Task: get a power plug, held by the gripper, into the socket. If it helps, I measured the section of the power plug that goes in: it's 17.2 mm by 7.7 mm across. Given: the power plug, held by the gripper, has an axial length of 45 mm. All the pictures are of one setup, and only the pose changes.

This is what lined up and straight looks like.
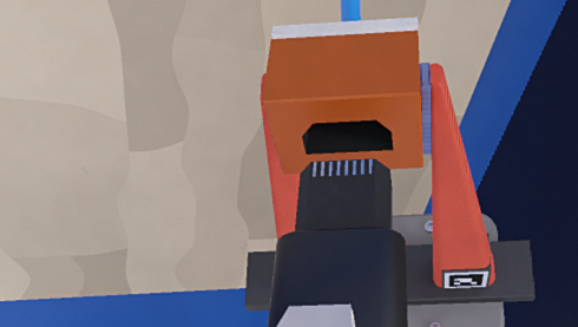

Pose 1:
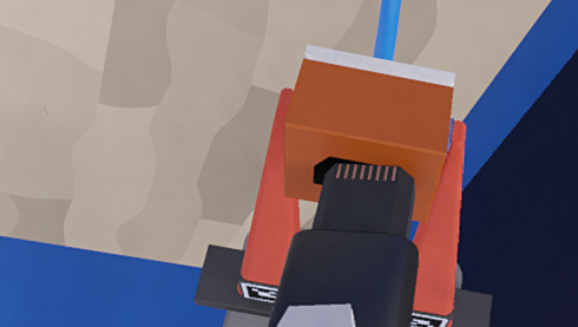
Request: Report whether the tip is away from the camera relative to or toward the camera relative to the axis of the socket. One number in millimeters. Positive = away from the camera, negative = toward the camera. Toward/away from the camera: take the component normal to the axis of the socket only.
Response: -0.5
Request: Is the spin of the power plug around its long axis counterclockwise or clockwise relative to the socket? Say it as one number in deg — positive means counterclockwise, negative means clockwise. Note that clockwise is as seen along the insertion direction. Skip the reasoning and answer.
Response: 12
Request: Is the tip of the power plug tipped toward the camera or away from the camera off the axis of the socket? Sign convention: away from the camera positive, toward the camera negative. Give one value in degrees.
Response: 0
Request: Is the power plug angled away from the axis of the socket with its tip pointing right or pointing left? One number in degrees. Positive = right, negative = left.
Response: 1
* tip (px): (370,178)
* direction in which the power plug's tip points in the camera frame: [0.13, -0.81, 0.57]

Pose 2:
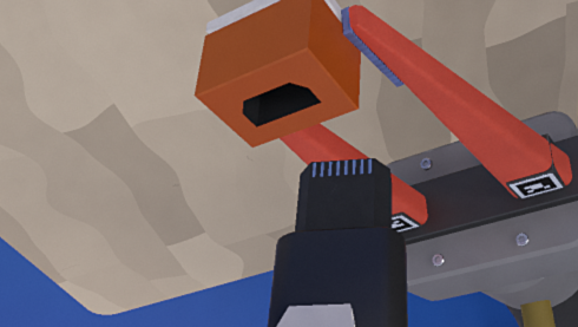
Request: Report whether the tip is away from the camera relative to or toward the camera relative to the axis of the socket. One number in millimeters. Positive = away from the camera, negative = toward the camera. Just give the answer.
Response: -12.0
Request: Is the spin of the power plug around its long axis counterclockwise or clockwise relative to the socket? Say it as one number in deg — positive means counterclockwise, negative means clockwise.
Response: -23
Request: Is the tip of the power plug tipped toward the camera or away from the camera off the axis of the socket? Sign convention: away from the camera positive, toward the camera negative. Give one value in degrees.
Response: 6
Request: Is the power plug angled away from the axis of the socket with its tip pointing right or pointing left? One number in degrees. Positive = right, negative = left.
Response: 0
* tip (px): (345,173)
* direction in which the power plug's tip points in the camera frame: [0.00, -0.83, 0.55]

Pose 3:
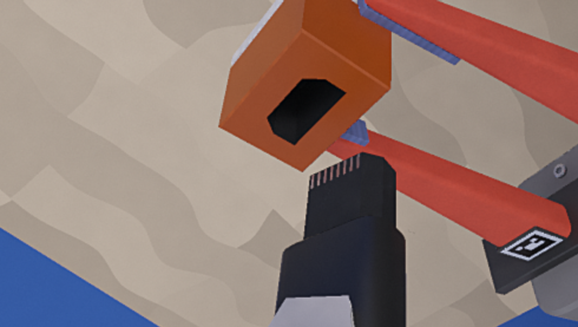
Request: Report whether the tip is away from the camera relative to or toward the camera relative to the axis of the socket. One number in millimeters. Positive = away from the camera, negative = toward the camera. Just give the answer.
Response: 4.4
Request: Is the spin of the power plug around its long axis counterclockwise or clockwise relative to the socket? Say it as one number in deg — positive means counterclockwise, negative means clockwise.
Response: -18
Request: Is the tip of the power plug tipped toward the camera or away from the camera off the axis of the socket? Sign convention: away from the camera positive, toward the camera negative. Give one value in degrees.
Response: 1
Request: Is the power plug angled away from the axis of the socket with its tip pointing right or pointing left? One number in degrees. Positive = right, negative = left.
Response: 0
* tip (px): (347,175)
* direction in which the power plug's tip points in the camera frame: [0.01, -0.82, 0.58]

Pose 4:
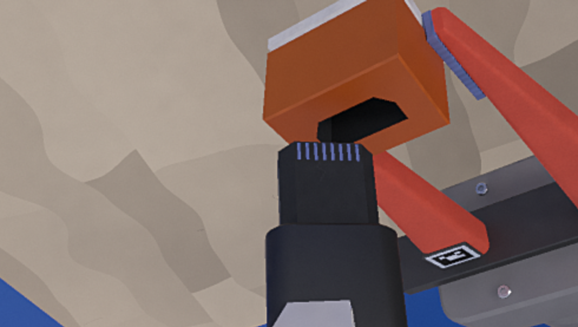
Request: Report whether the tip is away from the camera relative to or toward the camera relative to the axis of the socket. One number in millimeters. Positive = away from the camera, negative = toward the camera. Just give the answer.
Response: -1.1
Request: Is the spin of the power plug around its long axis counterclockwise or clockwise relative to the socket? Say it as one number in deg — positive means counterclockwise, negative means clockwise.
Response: -41
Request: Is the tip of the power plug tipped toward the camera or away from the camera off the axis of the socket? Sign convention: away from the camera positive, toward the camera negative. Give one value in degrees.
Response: -6
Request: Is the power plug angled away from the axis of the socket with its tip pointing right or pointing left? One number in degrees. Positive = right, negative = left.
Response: -4
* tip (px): (325,154)
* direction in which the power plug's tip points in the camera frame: [-0.09, -0.91, 0.41]

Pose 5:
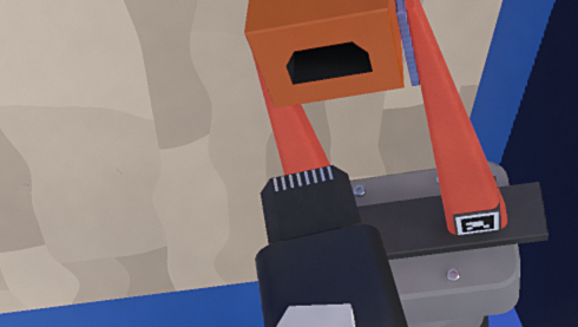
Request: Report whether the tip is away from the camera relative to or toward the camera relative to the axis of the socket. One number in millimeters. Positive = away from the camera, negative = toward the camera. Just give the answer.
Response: 5.4
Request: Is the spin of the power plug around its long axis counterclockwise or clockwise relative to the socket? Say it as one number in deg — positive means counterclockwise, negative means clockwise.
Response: -6
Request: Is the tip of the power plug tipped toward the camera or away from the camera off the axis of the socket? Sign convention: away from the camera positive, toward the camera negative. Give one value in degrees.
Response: 5
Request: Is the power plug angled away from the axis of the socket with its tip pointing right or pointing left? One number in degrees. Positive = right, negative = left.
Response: -11
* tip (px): (304,185)
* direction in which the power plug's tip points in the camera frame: [-0.22, -0.77, 0.60]

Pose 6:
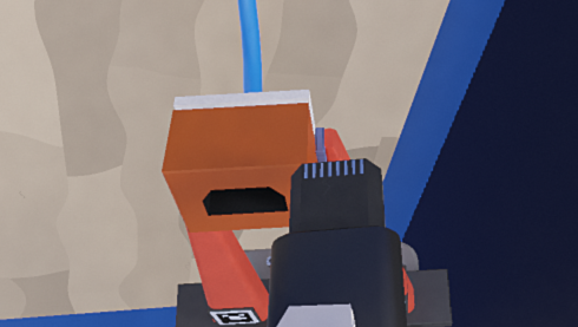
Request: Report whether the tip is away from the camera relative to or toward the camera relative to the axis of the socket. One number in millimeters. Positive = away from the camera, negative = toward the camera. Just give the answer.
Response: -19.0
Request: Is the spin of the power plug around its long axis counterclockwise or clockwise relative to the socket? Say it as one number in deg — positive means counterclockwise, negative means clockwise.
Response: 2
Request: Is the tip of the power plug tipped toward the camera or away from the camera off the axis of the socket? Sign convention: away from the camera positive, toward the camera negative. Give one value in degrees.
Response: 0
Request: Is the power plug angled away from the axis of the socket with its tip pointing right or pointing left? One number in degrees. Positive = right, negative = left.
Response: 0
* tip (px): (336,174)
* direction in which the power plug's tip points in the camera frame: [-0.05, -0.83, 0.56]

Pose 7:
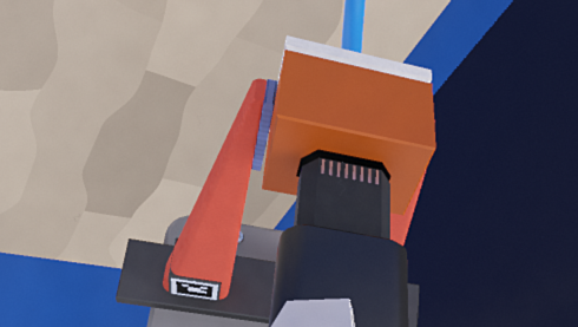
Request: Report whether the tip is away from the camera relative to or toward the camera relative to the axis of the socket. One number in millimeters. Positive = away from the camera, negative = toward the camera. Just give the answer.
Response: 0.0
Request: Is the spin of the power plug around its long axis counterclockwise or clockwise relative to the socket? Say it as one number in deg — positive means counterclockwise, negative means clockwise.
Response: 0
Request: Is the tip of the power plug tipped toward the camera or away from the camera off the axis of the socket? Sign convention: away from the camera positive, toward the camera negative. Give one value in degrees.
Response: 0
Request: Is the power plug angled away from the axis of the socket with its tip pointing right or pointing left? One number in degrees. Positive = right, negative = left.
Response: 0
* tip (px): (345,176)
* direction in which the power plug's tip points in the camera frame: [0.00, -0.83, 0.56]
